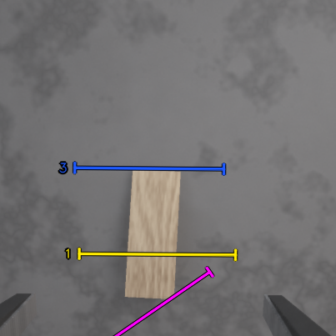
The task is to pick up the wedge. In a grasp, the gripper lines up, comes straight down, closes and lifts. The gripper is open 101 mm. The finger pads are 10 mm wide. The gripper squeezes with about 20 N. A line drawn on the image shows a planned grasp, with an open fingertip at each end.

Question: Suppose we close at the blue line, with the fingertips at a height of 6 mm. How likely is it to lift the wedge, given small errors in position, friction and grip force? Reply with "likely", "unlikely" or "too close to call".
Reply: unlikely
